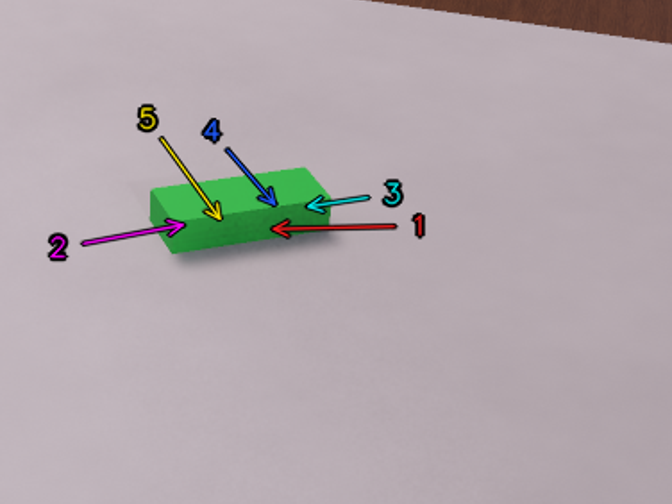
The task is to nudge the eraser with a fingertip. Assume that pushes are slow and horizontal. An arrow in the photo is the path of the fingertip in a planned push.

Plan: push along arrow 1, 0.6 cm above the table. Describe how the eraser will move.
It slides along with almost no turn.
